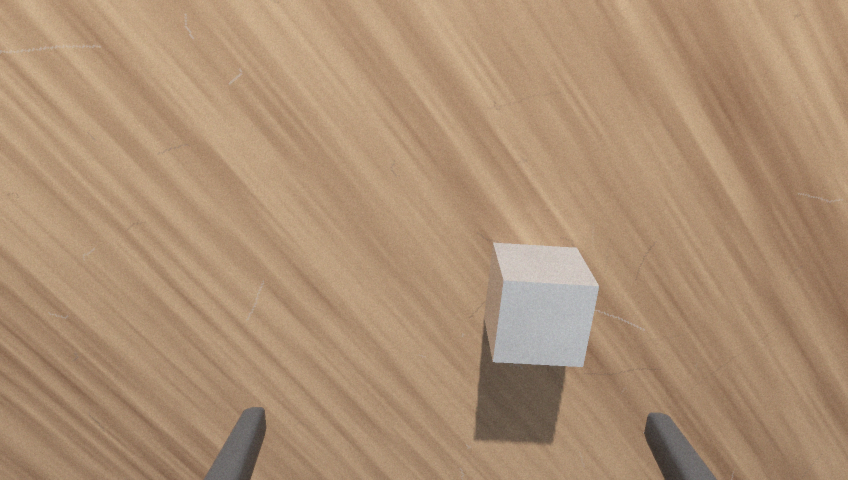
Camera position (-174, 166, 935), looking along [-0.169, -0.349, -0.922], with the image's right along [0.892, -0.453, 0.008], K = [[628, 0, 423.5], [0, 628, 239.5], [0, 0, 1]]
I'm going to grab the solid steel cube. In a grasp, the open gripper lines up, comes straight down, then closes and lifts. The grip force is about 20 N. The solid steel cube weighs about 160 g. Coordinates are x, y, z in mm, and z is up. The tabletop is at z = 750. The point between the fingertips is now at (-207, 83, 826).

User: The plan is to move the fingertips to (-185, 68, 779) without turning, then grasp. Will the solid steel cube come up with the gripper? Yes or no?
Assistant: No
